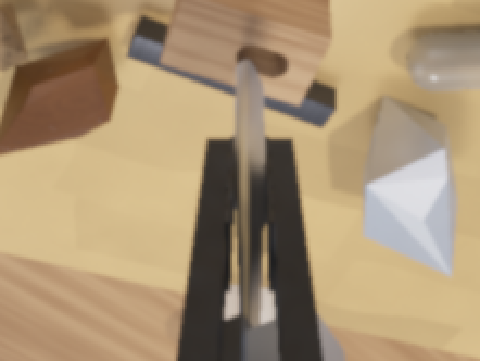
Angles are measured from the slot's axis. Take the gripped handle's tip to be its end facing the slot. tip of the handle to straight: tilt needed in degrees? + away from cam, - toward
-9°
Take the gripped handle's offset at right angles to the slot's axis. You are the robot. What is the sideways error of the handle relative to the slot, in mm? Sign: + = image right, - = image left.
-2.6 mm
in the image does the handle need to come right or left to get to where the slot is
right
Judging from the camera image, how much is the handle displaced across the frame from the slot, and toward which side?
2.6 mm toward the left
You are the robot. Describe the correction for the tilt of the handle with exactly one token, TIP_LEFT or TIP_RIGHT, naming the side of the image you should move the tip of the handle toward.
TIP_RIGHT
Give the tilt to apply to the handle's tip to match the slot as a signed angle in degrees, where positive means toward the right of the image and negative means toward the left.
+2°
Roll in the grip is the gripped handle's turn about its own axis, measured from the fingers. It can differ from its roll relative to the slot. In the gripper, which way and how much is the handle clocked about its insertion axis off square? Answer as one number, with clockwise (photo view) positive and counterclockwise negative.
-29°
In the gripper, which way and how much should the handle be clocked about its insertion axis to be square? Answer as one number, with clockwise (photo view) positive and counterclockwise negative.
29°
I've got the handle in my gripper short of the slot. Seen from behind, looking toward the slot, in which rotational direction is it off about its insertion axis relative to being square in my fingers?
Counter-clockwise
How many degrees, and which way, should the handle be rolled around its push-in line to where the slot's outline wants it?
41° counterclockwise.
